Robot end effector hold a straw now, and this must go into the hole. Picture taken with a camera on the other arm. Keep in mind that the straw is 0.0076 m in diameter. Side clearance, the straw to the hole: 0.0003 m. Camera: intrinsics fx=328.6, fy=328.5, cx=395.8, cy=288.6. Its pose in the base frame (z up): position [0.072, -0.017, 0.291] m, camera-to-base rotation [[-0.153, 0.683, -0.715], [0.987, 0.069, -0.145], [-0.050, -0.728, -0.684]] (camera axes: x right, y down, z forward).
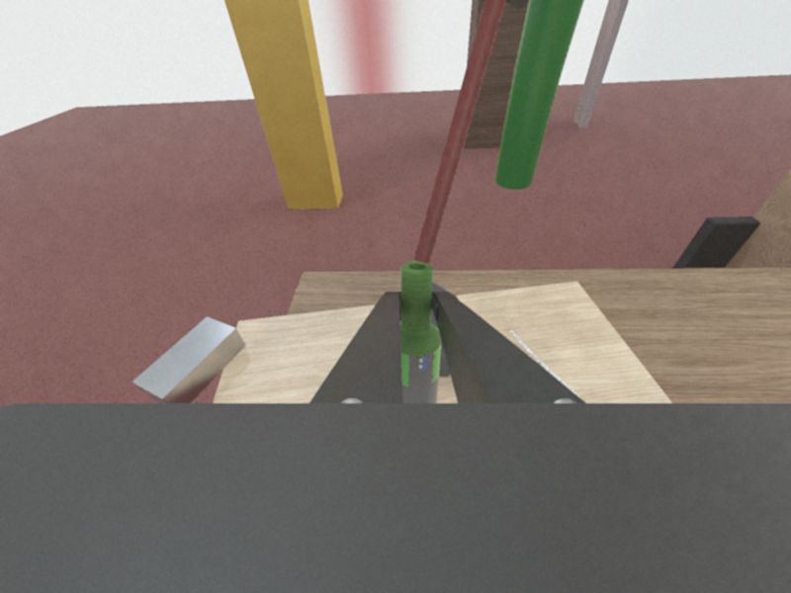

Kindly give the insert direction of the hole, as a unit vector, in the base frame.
[0.31, 0.00, -0.95]
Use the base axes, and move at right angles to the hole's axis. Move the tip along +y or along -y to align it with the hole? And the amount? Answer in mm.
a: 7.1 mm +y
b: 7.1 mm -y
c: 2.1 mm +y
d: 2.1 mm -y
d
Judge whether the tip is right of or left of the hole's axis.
right
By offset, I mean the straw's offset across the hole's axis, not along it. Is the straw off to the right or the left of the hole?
It's off to the right.
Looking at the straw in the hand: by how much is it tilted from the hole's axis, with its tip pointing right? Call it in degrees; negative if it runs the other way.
-14
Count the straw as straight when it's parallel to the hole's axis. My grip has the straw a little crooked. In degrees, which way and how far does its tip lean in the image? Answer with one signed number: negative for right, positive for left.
14°
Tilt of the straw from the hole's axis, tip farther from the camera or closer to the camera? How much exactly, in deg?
9° closer
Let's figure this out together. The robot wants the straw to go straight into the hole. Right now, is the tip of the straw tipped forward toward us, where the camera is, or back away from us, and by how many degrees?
Forward toward us, 9 degrees.
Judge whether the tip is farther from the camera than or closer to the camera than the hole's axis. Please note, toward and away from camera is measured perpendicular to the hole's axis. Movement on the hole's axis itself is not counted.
closer
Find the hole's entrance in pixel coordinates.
(417, 266)
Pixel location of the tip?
(421, 260)
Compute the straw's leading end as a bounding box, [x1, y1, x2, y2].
[413, 258, 429, 263]
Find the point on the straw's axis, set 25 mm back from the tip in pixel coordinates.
(436, 206)
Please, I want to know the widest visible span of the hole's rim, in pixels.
17
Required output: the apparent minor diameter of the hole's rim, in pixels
6
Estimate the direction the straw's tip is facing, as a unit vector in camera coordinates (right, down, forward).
[-0.25, 0.92, 0.29]
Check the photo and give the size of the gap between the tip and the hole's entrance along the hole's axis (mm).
3.7
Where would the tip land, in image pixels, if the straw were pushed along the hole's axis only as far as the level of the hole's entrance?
(421, 268)
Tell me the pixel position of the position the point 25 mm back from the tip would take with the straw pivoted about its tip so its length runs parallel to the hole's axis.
(423, 205)
